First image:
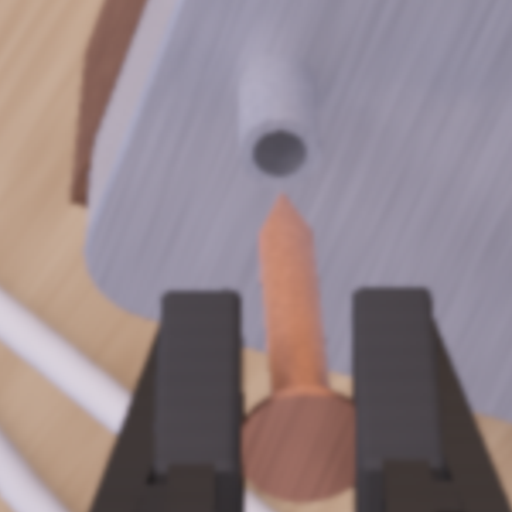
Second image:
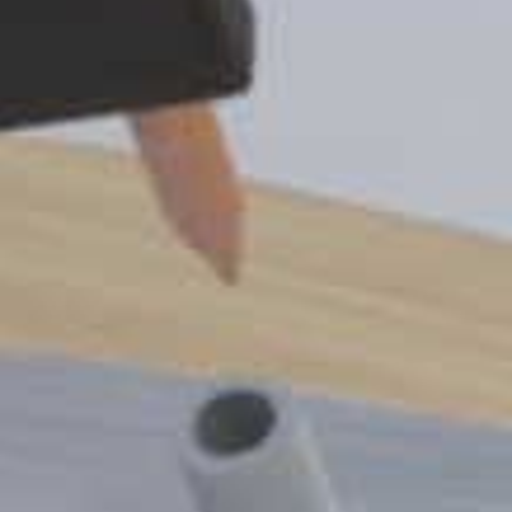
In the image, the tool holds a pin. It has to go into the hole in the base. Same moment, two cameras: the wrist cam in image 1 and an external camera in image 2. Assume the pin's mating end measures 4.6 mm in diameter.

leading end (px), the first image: (282, 196)
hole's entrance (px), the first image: (279, 153)
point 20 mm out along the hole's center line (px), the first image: (283, 281)
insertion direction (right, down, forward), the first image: [-0.02, -0.58, 0.81]
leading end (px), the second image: (232, 282)
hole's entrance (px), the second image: (233, 422)
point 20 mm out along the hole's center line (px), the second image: (138, 185)
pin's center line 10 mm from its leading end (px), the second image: (188, 163)
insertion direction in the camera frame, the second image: [0.17, 0.63, 0.76]
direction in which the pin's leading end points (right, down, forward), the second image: [0.15, 0.60, 0.78]
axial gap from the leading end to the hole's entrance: 12 mm
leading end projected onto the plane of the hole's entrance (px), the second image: (284, 417)
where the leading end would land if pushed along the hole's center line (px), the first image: (280, 125)

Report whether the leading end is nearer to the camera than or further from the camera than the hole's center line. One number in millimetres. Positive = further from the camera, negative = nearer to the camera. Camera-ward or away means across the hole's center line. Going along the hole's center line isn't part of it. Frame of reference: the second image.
-1

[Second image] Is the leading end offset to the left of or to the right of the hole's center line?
right

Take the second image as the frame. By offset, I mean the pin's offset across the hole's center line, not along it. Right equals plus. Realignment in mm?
-3 mm

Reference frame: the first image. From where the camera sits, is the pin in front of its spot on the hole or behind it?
in front

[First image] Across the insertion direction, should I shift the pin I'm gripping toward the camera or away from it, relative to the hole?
I should shift it away from the camera.

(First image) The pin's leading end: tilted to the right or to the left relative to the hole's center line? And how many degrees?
left, 2°

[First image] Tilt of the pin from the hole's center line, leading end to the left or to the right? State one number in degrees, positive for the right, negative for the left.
-2

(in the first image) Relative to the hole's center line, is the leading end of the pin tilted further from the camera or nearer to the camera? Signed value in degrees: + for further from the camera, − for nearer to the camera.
+1

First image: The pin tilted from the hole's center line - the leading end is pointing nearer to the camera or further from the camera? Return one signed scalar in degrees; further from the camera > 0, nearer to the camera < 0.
+1
